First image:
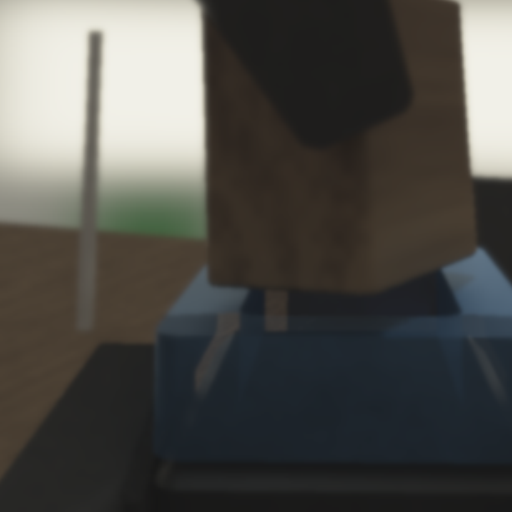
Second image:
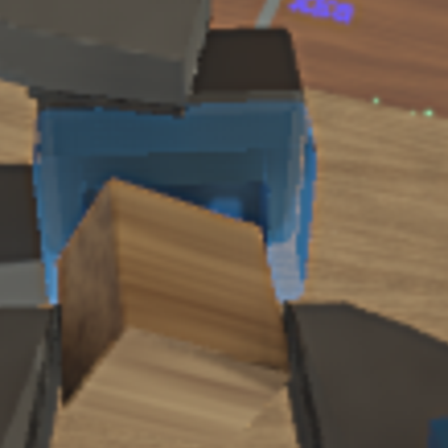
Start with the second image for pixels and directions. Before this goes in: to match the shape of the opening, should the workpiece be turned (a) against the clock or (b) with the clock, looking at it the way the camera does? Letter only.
a
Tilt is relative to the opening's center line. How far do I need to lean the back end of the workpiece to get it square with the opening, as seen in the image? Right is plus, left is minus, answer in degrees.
-3°
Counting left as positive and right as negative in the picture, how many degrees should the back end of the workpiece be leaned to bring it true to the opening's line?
3°
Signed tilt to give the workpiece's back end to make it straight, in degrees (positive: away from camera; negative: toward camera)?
+3°
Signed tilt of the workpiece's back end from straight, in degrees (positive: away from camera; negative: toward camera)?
-3°
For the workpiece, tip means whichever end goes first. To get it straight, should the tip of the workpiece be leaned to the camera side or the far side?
Lean it 3° to the camera side.
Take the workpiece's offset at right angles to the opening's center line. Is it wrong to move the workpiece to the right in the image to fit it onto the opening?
No
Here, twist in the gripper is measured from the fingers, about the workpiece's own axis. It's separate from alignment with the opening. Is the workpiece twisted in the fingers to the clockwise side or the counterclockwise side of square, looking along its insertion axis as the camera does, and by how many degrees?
the clockwise side, 29 degrees
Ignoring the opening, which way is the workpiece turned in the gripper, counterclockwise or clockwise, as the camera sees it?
It's turned clockwise in the gripper.
